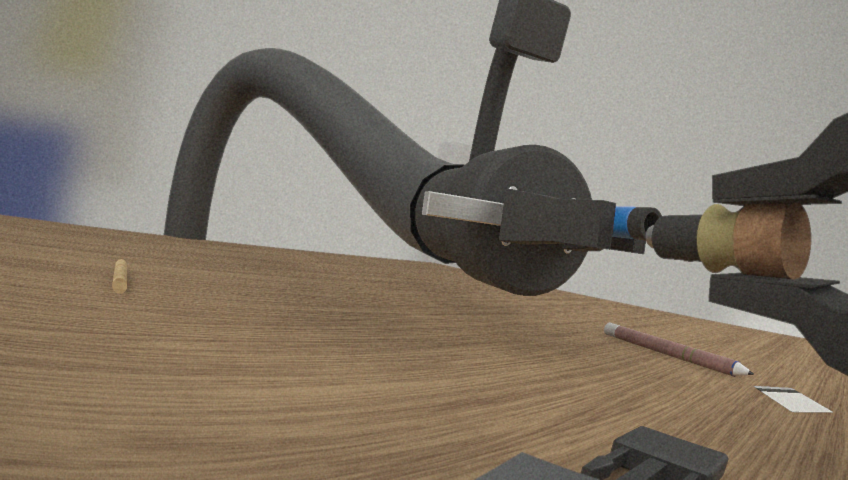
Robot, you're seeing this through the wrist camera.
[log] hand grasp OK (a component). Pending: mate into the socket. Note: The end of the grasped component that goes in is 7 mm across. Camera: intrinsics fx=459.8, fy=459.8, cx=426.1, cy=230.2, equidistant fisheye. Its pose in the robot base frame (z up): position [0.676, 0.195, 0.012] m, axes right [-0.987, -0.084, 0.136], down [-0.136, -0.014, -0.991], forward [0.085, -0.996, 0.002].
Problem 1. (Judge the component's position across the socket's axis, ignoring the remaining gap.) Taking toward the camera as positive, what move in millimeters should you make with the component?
-11 mm
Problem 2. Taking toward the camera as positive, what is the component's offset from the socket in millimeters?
11 mm
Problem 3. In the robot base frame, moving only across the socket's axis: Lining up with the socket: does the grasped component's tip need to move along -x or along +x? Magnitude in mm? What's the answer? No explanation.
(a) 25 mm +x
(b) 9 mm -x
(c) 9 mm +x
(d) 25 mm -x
b
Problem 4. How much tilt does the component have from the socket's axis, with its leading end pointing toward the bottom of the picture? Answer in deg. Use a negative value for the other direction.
3
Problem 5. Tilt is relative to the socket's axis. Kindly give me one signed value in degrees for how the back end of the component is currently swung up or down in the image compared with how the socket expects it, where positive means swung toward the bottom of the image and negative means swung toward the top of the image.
-3°
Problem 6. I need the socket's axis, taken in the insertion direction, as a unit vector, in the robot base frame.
[0.40, -0.92, 0.02]
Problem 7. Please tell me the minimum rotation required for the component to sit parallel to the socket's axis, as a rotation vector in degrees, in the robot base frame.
[-3, -1, 1]
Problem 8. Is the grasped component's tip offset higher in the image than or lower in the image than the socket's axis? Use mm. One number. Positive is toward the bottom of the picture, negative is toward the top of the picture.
4
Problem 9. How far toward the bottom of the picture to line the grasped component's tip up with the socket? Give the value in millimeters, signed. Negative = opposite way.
-4
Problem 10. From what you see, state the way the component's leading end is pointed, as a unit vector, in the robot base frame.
[0.38, -0.93, -0.03]
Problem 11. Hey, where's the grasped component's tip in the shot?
(652, 236)
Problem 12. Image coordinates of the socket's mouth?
(652, 224)
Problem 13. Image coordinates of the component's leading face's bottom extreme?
(652, 247)
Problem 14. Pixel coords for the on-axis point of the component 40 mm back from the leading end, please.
(764, 240)
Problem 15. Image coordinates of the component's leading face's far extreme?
(659, 237)
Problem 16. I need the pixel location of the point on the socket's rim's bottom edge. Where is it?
(651, 235)
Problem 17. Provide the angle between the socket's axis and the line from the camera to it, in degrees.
46°
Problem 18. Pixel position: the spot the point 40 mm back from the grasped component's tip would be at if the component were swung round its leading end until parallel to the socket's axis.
(765, 248)
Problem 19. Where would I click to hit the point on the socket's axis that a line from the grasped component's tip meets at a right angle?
(675, 225)
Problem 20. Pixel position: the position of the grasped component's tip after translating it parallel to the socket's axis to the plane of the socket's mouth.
(629, 234)
